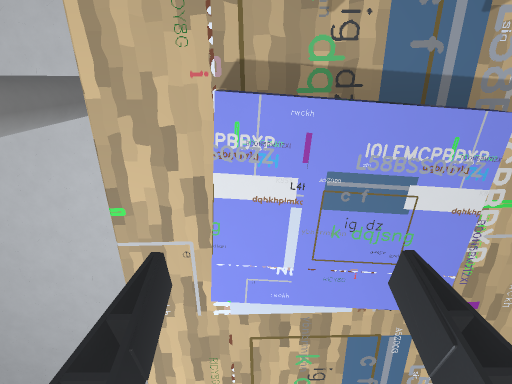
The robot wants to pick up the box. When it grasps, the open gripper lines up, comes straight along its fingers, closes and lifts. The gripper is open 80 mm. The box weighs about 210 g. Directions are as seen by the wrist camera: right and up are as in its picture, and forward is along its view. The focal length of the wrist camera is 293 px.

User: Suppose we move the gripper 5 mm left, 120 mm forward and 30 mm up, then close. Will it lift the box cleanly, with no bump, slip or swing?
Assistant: No

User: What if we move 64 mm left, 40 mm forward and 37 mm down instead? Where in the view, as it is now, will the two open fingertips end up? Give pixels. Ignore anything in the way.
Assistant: (63, 322) and (226, 320)
